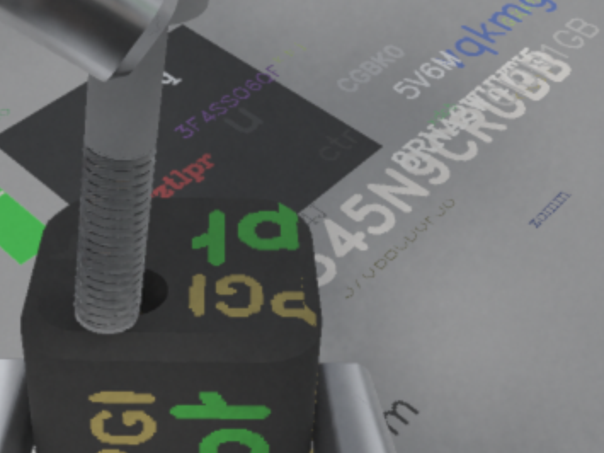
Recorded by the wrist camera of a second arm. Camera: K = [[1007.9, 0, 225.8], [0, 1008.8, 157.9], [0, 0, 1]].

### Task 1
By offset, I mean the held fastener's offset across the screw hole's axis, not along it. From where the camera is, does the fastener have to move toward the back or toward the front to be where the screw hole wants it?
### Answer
back

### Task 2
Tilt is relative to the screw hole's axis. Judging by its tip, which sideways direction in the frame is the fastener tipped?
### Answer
Left

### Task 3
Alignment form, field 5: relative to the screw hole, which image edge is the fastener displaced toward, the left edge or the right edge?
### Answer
Left edge

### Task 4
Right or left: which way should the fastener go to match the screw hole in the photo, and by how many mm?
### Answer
Right, 2 mm

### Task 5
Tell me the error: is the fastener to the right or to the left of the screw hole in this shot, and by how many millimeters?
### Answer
To the left, 2 millimeters
